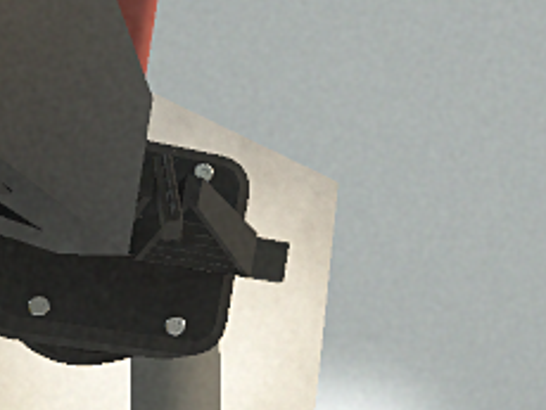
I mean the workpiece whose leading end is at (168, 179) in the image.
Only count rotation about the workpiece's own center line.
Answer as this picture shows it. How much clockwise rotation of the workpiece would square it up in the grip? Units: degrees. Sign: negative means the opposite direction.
19
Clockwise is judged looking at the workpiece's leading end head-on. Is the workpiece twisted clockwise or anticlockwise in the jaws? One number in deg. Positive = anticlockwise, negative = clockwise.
19
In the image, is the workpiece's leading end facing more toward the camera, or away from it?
toward
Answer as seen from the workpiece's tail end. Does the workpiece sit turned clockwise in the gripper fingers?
yes
